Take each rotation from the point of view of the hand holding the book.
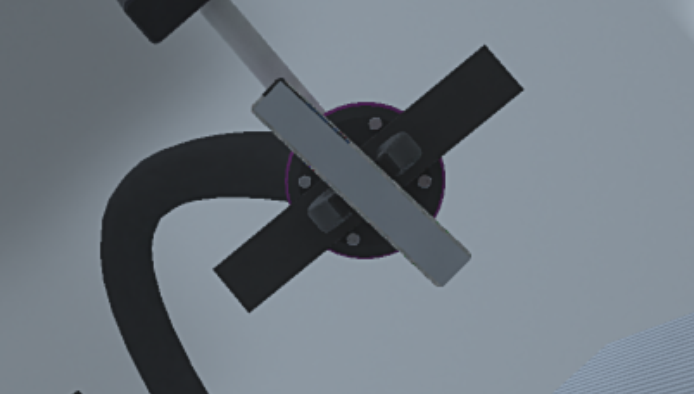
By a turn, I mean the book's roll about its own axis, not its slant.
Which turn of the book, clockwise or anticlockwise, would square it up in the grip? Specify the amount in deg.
7 degrees anticlockwise
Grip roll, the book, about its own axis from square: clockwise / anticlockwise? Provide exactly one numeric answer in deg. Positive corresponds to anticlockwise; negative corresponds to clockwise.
-7
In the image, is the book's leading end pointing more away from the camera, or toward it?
toward
